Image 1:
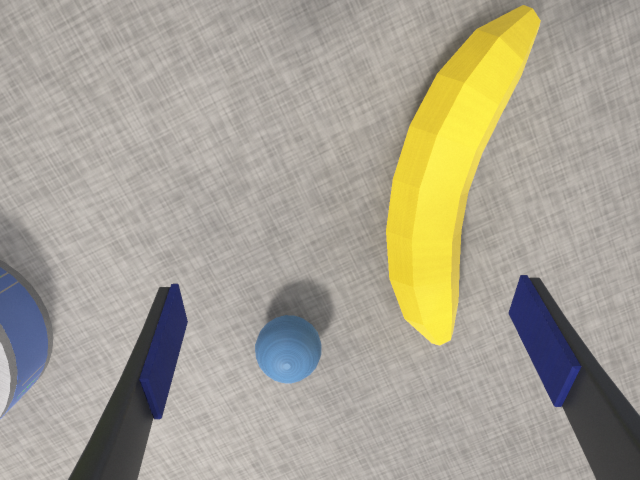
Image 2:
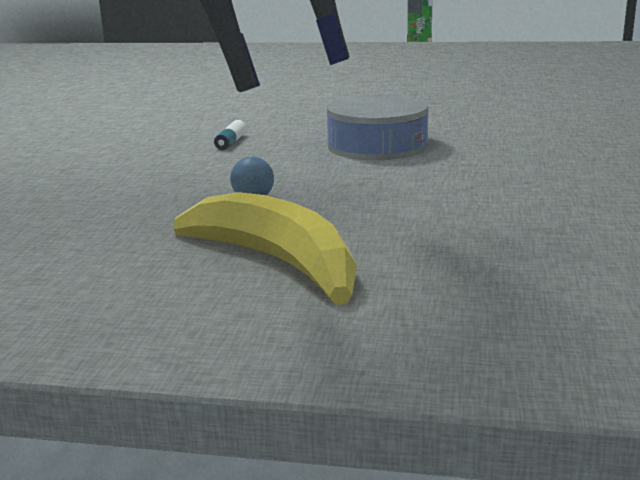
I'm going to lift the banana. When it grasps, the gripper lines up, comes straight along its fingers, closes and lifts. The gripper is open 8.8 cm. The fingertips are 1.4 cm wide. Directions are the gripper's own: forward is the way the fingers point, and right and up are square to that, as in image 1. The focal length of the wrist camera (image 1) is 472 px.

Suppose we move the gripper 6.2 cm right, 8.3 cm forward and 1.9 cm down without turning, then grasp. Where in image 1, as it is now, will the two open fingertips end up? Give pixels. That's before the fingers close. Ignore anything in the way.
(375, 196) and (576, 192)

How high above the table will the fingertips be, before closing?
1.3 cm

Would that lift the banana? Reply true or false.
true
